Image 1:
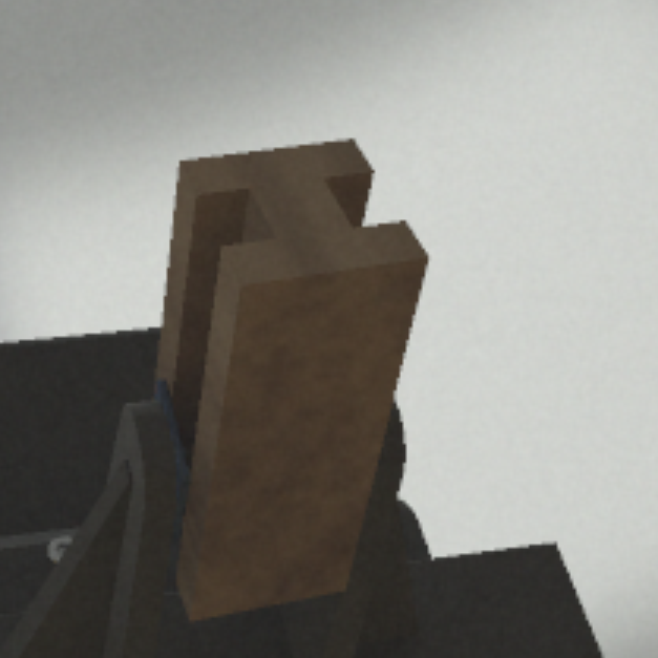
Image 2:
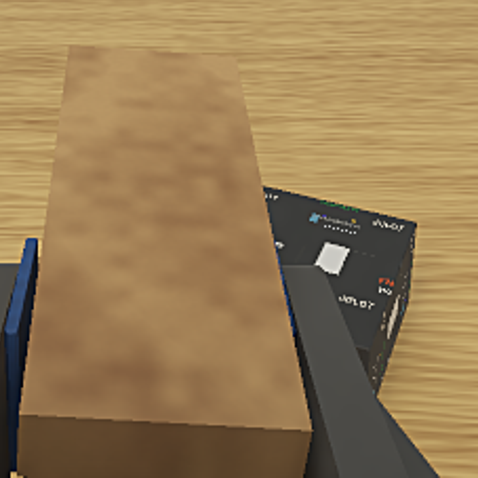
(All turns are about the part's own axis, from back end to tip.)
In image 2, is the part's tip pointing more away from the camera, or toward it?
Away
